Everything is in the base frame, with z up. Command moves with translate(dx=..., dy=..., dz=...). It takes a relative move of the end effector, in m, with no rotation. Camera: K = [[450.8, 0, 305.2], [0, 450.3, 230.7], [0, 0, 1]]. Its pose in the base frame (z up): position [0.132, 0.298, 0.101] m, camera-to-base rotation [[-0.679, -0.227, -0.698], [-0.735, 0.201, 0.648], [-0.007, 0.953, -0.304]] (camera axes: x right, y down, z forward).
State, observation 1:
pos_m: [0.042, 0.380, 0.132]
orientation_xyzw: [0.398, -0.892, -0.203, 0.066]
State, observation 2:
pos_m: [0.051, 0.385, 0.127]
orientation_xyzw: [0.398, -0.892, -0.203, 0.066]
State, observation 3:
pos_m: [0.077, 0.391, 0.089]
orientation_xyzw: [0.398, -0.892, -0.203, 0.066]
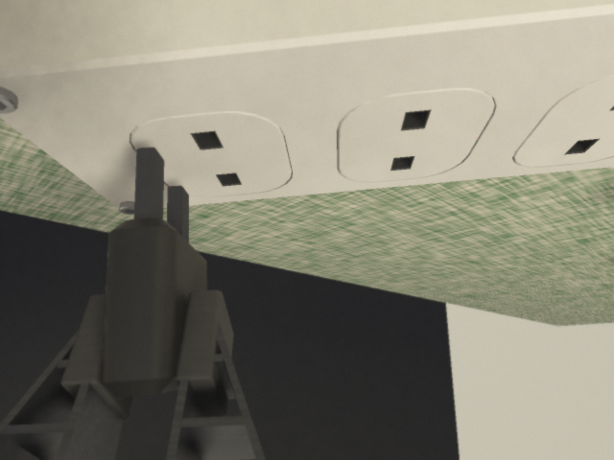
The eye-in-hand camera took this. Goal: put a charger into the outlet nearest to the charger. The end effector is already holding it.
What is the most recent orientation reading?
[0.398, -0.892, -0.203, 0.066]
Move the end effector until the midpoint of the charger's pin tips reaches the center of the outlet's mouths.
translate(dx=-0.011, dy=-0.006, dz=-0.005)
